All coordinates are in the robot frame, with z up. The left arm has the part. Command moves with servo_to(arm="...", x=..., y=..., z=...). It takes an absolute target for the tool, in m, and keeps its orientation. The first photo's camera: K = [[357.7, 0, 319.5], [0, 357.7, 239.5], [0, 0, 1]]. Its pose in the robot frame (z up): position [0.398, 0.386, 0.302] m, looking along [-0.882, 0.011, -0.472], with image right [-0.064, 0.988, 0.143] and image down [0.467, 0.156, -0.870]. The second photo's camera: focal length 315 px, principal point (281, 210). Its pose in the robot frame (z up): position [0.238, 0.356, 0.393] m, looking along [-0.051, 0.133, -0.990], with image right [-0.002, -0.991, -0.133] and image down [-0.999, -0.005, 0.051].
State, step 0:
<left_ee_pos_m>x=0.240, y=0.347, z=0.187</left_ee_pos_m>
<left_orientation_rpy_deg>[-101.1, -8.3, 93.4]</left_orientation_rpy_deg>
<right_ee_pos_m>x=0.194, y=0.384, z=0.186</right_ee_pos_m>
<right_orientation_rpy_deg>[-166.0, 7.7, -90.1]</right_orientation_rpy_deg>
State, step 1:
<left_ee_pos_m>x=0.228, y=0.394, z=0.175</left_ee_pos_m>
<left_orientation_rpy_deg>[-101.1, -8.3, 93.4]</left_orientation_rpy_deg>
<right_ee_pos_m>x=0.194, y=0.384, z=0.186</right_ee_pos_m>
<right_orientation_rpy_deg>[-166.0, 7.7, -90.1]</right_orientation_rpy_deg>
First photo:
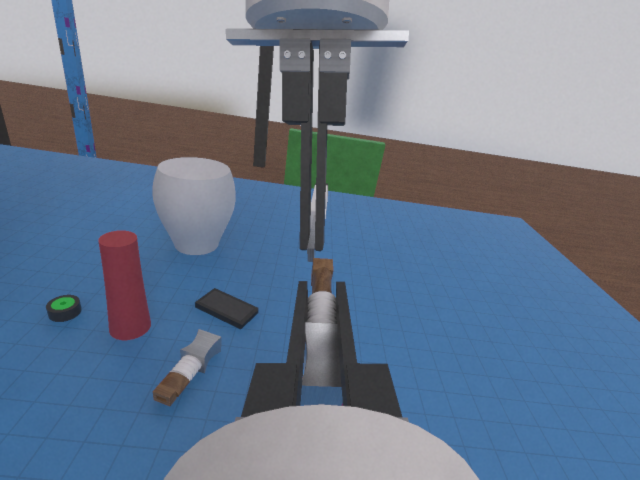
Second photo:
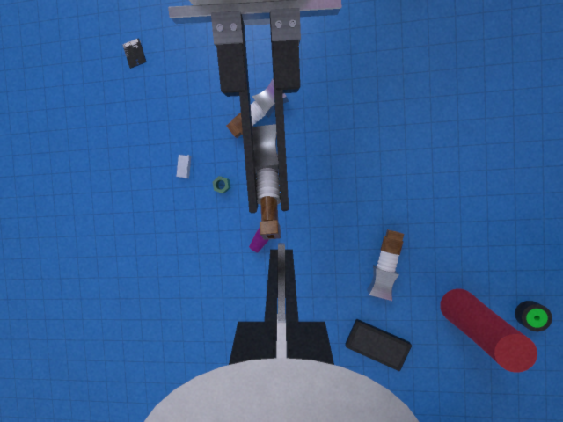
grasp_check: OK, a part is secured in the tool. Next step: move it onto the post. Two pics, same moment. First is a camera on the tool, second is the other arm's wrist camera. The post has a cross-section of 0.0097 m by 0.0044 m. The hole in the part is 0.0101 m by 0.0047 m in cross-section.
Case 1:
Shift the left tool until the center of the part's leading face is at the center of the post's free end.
servo_to(arm="left", x=0.224, y=0.386, z=0.180)
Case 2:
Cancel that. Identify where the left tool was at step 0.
x=0.240, y=0.347, z=0.187
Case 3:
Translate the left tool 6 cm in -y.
servo_to(arm="left", x=0.228, y=0.334, z=0.175)
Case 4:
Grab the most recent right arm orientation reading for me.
[-166.0, 7.7, -90.1]
